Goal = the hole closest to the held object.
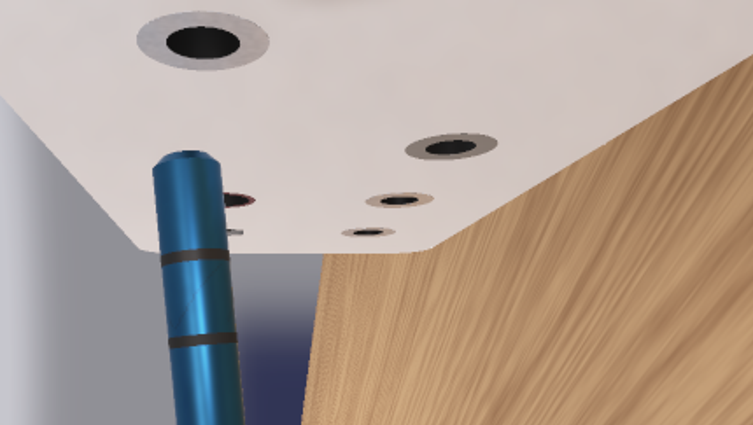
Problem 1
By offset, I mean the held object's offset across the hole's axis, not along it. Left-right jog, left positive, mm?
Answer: -1.6 mm
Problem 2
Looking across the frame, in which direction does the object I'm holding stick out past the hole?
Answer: To the left.
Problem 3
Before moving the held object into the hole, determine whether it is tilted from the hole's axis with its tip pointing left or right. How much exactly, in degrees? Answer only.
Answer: Left, 5 degrees
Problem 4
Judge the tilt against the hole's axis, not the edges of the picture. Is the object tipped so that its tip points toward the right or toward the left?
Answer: Its tip points toward the left.
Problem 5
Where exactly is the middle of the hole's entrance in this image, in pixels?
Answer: [203, 43]
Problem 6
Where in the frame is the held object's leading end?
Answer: [185, 157]
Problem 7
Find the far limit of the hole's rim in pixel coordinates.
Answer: [202, 58]
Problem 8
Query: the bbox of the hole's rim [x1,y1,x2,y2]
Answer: [165, 26, 239, 58]
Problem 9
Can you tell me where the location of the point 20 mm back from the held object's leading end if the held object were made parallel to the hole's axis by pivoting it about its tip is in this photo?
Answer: [185, 374]
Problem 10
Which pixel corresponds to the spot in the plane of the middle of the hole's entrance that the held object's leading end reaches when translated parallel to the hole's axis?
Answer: [185, 43]
